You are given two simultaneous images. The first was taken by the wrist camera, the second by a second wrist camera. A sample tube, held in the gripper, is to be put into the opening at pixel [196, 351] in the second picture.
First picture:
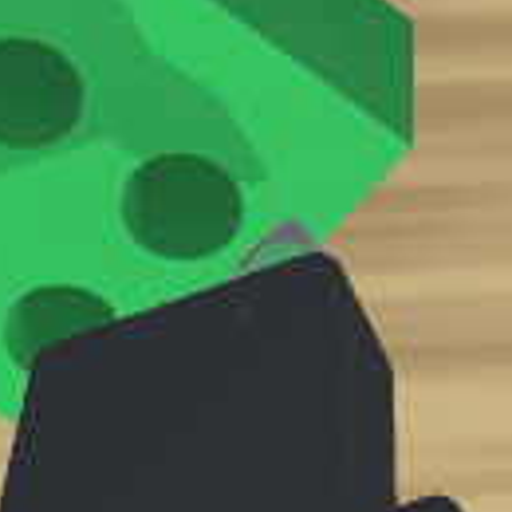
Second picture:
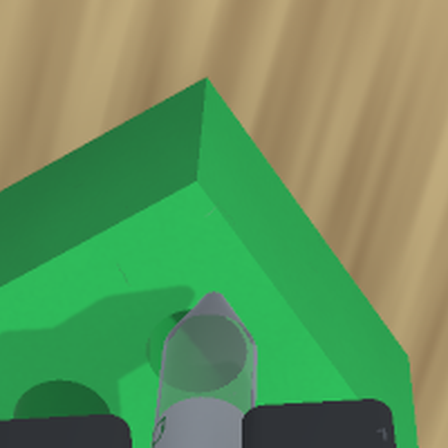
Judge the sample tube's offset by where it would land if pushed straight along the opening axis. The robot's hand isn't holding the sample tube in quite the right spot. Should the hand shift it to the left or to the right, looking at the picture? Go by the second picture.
It should shift it to the left.

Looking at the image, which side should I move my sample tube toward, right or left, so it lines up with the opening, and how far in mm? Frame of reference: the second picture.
Left, 1 mm

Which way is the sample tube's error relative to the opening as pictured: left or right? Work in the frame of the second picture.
Right

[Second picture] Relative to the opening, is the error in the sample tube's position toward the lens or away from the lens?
Toward the lens

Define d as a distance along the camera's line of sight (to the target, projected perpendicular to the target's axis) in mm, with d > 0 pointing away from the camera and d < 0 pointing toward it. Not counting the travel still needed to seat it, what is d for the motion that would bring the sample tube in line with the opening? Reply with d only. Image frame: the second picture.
10
